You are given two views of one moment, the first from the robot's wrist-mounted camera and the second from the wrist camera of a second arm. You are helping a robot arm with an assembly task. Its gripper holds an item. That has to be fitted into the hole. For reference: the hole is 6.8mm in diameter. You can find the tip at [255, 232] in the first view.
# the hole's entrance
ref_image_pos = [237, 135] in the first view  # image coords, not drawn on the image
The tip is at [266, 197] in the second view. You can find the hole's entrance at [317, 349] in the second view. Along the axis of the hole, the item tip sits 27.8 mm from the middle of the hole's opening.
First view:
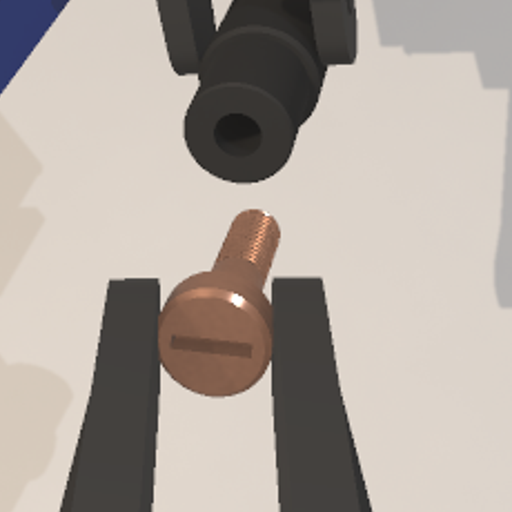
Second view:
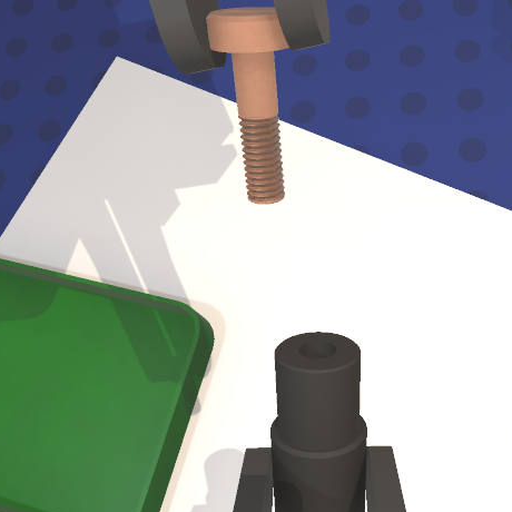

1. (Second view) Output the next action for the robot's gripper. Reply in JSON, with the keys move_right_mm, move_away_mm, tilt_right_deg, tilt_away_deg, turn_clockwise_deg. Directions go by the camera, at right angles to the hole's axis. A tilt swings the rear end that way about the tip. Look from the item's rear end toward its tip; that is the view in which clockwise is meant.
{"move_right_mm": 7.7, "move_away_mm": 1.1, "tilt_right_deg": 2, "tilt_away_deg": 8, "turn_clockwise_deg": 0}
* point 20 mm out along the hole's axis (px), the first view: [207, 210]
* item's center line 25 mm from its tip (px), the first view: [213, 340]
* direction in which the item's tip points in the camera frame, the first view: [0.15, -0.23, 0.96]
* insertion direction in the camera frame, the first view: [0.16, -0.36, 0.92]
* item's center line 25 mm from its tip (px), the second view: [249, 19]
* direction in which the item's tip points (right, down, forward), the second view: [0.02, 0.83, 0.56]
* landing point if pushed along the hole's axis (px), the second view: [274, 354]
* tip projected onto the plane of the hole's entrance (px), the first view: [291, 122]
